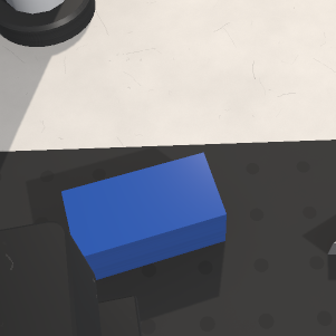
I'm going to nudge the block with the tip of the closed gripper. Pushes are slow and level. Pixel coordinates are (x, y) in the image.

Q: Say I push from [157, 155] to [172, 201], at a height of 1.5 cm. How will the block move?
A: It slides, and turns clockwise by about 20° (seen from above).

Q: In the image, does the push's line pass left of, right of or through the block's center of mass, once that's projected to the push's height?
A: Right of it

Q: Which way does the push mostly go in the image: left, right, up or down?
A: down
